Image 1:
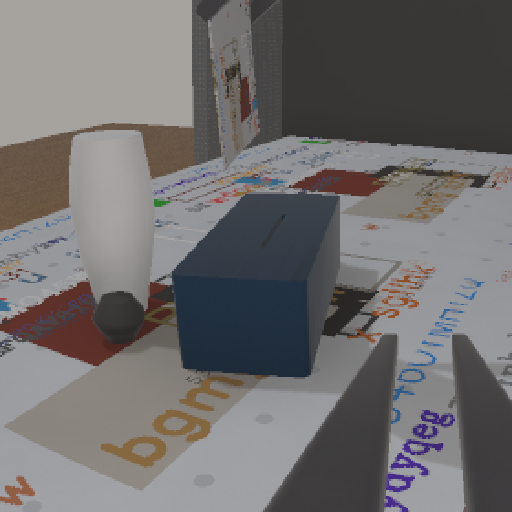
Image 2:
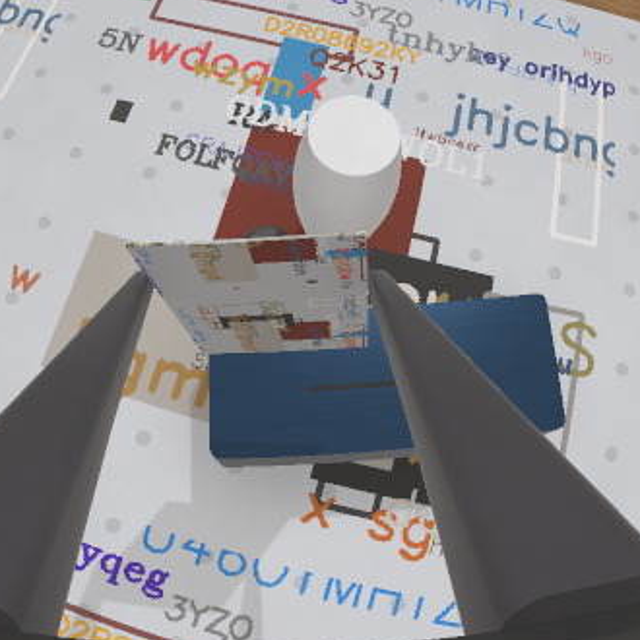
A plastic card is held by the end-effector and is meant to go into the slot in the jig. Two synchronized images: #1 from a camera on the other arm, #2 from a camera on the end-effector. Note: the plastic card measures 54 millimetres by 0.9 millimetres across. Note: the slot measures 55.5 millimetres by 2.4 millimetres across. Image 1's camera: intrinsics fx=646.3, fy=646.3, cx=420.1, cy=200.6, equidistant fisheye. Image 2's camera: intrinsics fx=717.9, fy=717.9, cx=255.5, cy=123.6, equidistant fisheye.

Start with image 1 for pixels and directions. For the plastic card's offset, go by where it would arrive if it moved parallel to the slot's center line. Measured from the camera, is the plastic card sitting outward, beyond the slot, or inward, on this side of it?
Inward

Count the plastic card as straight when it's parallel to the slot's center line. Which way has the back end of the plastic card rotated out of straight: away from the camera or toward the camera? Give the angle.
Toward the camera, 6.2°

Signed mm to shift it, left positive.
-13.2 mm

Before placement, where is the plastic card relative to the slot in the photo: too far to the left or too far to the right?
It's too far to the left.

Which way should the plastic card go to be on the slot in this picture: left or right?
right

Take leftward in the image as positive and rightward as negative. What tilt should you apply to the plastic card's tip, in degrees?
4.7°

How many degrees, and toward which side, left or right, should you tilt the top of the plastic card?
4.7 degrees, right

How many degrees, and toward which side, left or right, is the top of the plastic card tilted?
4.7 degrees, left
